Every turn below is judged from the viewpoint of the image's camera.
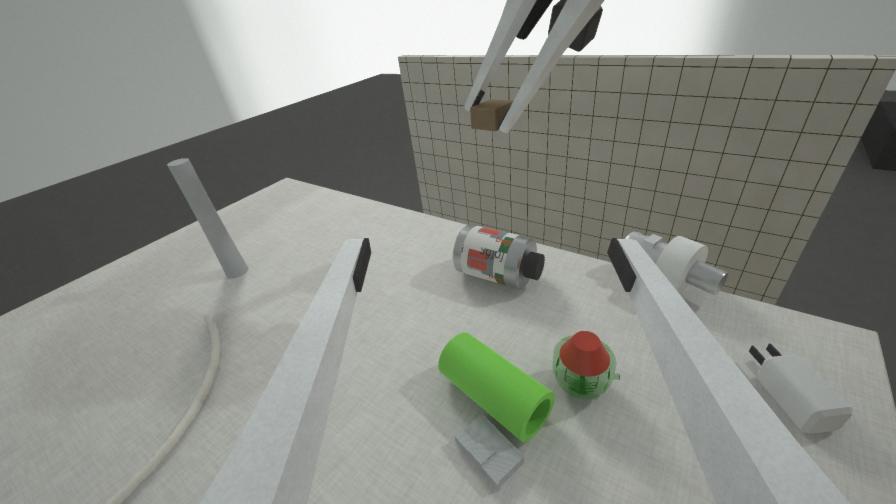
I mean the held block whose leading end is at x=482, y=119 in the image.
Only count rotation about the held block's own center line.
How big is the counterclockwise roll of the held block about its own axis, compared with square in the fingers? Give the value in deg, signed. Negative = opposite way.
23
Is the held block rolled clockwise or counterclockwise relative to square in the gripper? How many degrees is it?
23° counterclockwise
